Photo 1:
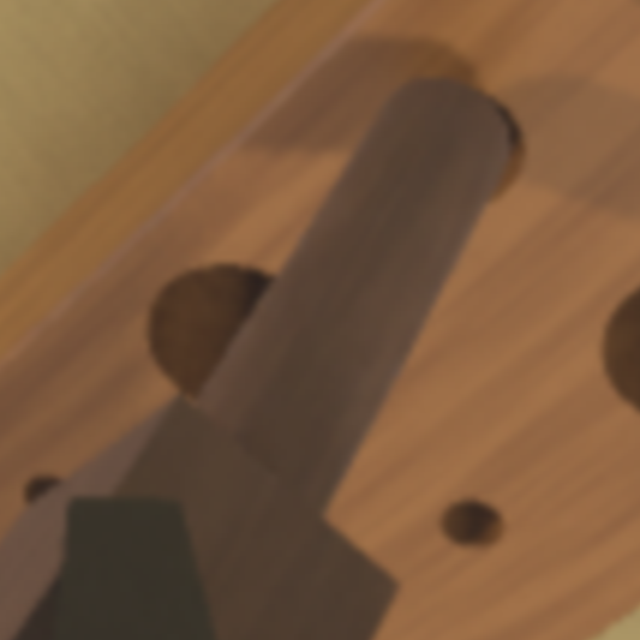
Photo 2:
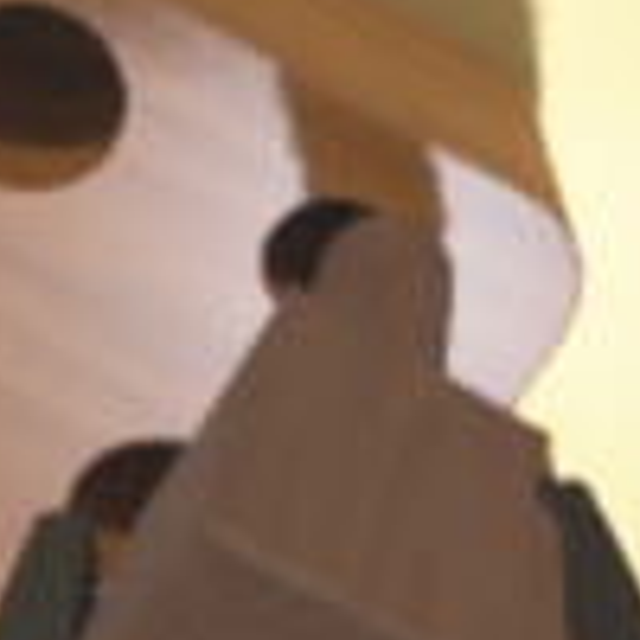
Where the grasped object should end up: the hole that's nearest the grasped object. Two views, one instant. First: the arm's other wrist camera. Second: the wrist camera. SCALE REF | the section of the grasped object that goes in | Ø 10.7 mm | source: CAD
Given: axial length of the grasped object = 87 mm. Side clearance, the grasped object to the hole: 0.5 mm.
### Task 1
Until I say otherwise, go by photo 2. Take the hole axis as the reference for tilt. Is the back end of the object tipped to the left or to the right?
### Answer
left

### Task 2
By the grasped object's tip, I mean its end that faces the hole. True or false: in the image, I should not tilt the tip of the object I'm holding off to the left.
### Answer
False

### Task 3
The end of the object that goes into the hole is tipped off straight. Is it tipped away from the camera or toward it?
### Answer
away

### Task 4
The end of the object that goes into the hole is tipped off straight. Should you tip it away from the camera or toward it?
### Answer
toward

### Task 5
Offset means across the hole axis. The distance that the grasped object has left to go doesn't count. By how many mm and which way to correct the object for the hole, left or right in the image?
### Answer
5 mm left
